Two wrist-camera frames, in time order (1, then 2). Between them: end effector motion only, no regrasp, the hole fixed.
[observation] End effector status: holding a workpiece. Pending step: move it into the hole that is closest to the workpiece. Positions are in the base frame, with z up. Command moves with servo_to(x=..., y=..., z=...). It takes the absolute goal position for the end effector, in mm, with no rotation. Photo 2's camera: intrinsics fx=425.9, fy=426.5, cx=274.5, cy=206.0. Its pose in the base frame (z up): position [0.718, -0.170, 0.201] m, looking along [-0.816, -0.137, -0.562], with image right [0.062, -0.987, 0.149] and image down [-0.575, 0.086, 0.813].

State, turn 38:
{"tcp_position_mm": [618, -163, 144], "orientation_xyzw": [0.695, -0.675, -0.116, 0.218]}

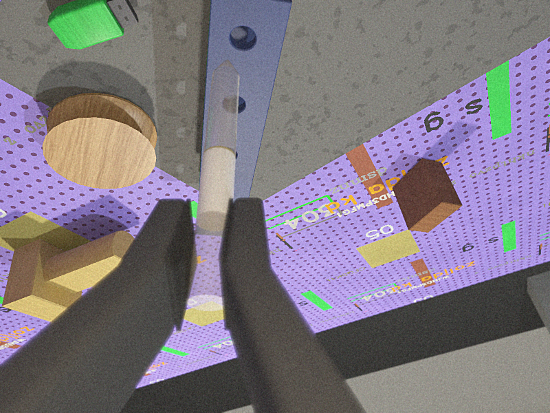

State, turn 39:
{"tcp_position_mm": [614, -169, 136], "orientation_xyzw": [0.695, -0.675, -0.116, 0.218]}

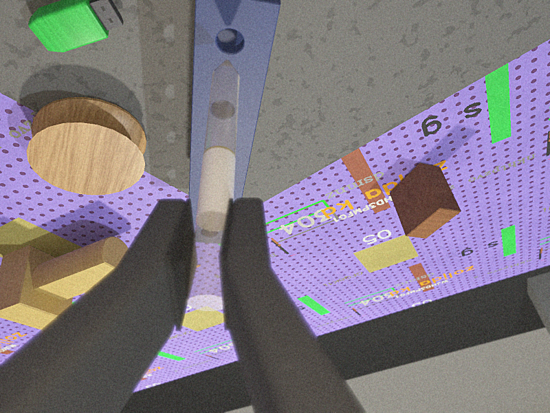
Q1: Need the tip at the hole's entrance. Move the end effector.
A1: servo_to(x=617, y=-171, z=126)

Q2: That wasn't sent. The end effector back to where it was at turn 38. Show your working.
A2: Now at [614, -169, 136]
Move by [4, 6, 8]
x: 614 + 4 = 618
y: -169 + 6 = -163
z: 136 + 8 = 144
Answer: servo_to(x=618, y=-163, z=144)

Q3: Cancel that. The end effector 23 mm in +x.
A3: servo_to(x=637, y=-169, z=136)
